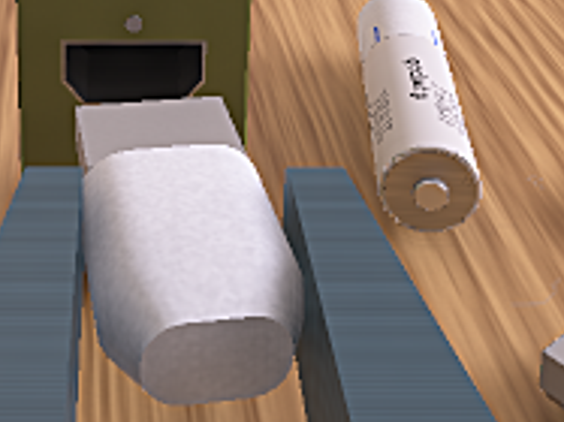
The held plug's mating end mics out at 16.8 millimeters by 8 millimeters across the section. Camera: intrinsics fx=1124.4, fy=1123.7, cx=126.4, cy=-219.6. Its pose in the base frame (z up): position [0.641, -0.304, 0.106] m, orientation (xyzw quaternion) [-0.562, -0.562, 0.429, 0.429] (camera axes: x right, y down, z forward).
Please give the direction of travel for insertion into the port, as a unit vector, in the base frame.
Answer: [-1.00, 0.00, 0.00]
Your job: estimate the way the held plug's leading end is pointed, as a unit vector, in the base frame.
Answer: [-0.99, -0.14, -0.03]
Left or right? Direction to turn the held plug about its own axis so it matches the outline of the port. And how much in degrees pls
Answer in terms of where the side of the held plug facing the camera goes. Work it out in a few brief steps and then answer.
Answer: Across its leading end, its midline runs from (75, 137) to (219, 125)
Matched to the port, that would run from (75, 137) to (219, 125)
So it's rolled about 0°
Answer: 0°
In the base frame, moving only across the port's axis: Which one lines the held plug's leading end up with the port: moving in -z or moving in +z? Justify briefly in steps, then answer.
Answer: Move right ≈ -1.6 mm, along [0.00, 1.00, 0.02]
Move away from the camera ≈ -0.9 mm, along [0.00, 0.02, -1.00]
z: -1.6 × 0.02 + -0.9 × -1.0 = 0.9 mm
Answer: +z
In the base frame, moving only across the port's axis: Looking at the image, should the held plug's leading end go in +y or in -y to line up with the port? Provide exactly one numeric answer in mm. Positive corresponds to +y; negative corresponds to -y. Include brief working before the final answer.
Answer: Move right ≈ -1.6 mm, along [0.00, 1.00, 0.02]
Move away from the camera ≈ -0.9 mm, along [0.00, 0.02, -1.00]
y: -1.6 × 1.0 + -0.9 × 0.02 = -1.6 mm
Answer: -1.6
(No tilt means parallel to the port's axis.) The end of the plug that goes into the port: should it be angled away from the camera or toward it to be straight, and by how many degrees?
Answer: Toward the camera, 2°
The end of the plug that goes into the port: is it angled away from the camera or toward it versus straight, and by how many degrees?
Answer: Away from the camera, 2°
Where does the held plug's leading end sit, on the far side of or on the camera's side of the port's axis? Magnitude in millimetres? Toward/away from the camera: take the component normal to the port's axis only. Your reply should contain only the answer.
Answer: far side, 0.9 mm
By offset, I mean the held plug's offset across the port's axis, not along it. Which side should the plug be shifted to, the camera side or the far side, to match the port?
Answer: The camera side, 0.9 mm.
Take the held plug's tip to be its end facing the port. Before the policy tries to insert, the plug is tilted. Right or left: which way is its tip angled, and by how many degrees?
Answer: Left, 8 degrees
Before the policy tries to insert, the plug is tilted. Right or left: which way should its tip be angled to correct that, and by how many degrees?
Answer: Right, 8 degrees
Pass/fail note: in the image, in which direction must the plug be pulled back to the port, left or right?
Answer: Left
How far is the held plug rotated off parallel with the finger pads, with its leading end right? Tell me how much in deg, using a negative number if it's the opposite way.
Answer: -8
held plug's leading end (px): (148, 131)
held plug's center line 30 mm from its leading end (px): (201, 308)
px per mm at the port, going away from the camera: 7.1
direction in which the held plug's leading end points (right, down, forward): [-0.14, -0.23, 0.96]
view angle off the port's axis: 30°
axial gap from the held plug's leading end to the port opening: 11.4 mm
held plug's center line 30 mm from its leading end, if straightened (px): (154, 320)
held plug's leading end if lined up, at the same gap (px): (134, 125)
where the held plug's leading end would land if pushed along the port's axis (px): (146, 79)
